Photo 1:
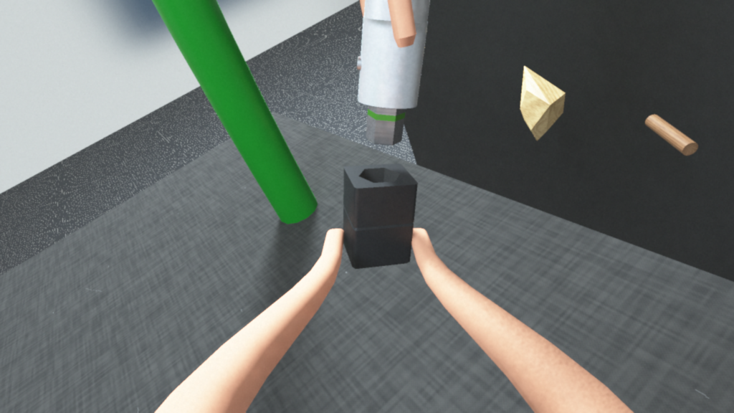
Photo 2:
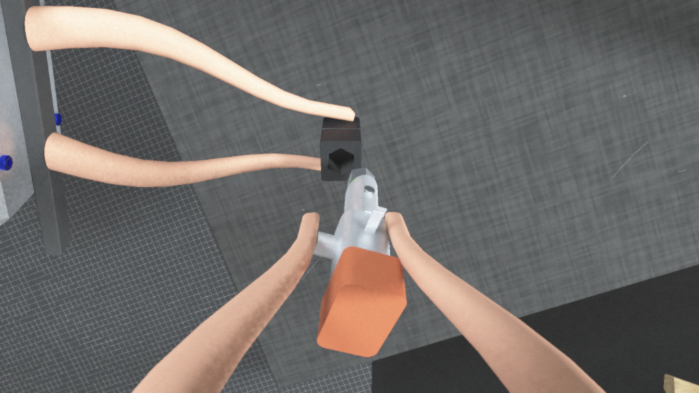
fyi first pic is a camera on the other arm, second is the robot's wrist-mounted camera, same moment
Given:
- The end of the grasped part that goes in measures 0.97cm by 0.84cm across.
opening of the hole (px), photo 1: [379, 174]
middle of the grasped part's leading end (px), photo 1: [383, 139]
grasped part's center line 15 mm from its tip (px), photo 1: [389, 82]
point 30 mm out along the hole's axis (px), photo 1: [385, 52]
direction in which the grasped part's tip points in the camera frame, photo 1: [-0.07, 0.88, 0.47]
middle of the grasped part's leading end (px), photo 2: [361, 178]
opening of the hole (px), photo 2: [340, 161]
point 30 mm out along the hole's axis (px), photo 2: [339, 207]
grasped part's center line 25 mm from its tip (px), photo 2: [360, 221]
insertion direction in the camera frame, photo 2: [0.00, -0.54, 0.84]
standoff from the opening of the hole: 7 mm
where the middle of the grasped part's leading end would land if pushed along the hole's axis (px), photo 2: [360, 168]
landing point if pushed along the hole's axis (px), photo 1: [382, 164]

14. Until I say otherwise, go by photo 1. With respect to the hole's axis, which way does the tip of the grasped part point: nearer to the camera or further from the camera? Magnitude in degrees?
1 degree further

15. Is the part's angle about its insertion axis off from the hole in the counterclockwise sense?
No.

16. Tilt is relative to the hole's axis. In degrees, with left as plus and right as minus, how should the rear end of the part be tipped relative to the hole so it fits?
+2°

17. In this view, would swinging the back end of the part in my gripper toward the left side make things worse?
No

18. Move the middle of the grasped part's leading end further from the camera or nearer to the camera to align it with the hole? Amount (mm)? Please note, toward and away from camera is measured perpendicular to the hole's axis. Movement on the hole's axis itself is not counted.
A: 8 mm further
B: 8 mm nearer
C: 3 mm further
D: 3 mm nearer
B

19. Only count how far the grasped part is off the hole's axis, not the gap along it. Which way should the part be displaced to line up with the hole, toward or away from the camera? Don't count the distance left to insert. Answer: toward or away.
toward

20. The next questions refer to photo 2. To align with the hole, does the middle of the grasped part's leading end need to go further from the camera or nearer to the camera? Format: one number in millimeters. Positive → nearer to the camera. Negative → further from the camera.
3

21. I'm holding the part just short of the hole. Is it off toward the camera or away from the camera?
It's off away from the camera.

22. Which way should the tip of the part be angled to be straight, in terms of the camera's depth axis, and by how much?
Away from the camera, 2°
